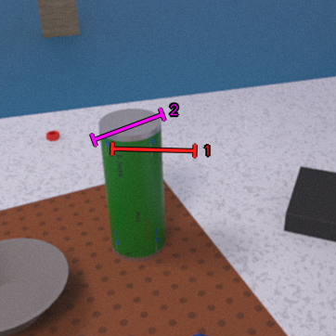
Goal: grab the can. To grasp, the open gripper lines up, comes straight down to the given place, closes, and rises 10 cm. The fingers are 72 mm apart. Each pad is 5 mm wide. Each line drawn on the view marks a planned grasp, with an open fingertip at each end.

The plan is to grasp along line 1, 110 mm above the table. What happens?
A finger hits the can on the way in.
